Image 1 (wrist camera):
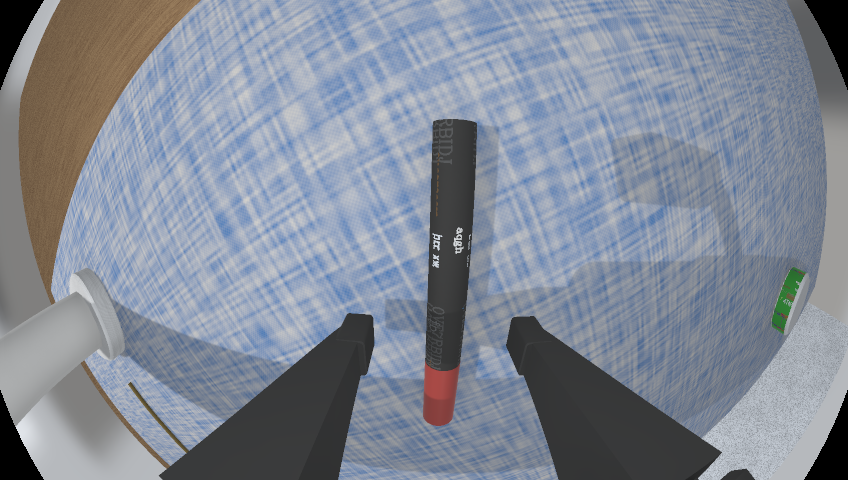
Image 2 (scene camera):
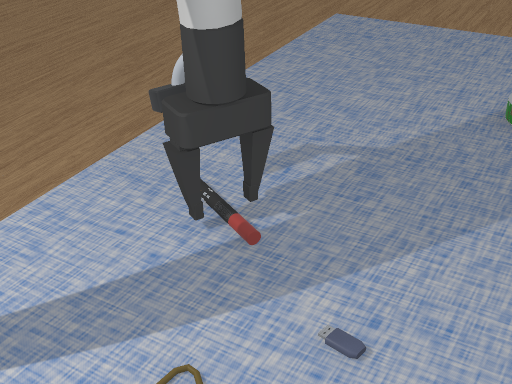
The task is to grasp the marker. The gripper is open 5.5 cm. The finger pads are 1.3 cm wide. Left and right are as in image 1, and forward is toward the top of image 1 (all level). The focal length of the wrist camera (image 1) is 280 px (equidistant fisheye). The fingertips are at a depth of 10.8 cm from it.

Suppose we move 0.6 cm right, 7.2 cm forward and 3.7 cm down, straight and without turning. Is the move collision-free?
No

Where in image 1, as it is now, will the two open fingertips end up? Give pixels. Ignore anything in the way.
(393, 147) and (509, 154)

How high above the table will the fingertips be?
-2.2 cm
